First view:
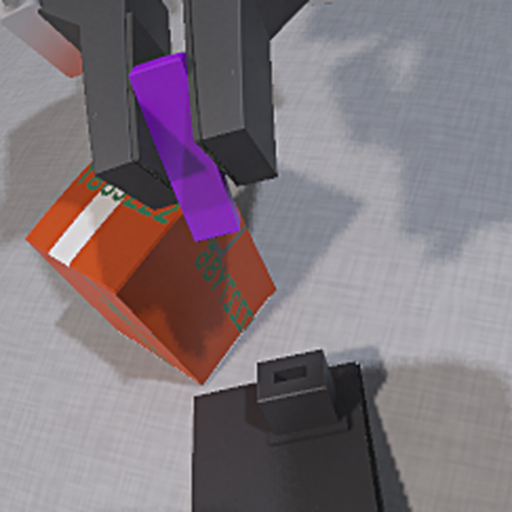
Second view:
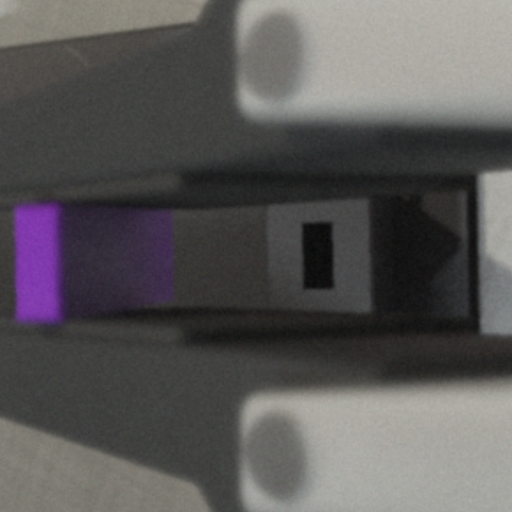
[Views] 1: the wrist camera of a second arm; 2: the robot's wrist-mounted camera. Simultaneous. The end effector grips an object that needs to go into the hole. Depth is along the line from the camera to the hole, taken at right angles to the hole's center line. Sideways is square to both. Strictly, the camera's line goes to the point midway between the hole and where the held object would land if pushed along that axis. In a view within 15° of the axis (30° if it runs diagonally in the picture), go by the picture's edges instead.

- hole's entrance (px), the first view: (289, 374)
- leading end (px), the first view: (218, 231)
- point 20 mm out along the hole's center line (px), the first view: (267, 321)
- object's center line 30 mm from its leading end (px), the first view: (164, 84)
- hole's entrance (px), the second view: (317, 255)
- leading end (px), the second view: (155, 256)
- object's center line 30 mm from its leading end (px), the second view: (55, 262)
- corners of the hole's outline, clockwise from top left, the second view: (301, 222), (332, 221), (334, 289), (303, 290)
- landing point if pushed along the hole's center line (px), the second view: (275, 253)
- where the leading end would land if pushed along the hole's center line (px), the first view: (289, 390)
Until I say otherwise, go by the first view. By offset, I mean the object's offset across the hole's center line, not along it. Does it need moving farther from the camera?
Yes.
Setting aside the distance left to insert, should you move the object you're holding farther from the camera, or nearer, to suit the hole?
Farther
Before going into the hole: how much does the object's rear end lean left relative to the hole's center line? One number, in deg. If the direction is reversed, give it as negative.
-1
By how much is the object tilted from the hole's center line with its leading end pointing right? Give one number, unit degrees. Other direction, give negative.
-1
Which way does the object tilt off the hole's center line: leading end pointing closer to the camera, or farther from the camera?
closer
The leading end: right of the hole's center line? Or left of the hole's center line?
left
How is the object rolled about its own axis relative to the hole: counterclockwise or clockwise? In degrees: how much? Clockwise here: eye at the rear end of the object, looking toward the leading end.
clockwise, 1°
